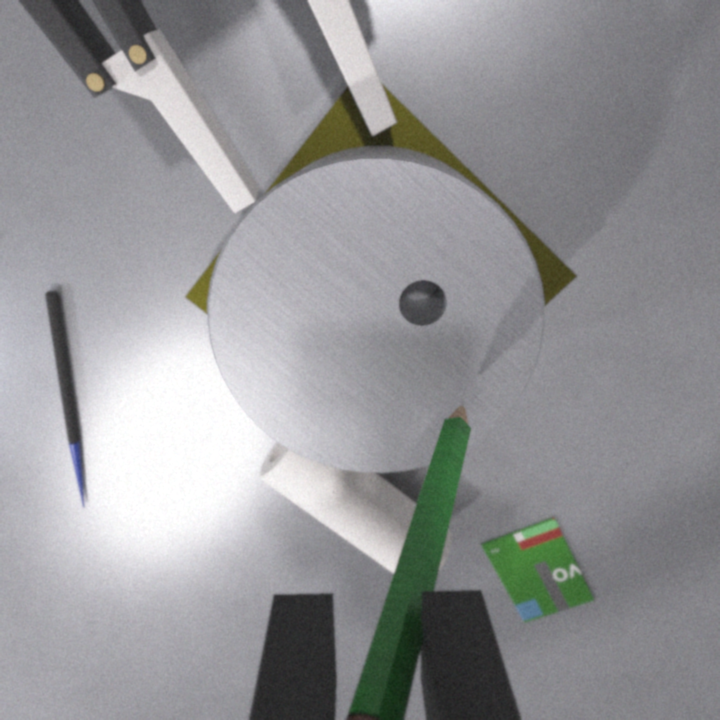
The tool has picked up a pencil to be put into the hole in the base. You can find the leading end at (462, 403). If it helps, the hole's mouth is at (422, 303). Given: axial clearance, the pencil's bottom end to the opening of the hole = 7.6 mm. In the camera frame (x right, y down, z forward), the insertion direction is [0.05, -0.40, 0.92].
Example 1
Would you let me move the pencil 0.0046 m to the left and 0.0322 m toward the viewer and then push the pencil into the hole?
Not yet. Swing the pencil's back end 14° to the right and 5° away from the viewer, pivoting on its leading end. Then make that move, and slide it straight in.
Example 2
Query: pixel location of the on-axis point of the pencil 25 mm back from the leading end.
(451, 445)
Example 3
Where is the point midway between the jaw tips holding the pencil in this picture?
(377, 630)
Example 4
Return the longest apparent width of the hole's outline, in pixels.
48
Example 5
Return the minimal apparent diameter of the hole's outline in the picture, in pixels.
45
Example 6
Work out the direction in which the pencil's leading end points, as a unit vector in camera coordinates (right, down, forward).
[0.29, -0.37, 0.88]
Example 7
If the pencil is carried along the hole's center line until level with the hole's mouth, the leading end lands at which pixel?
(459, 392)
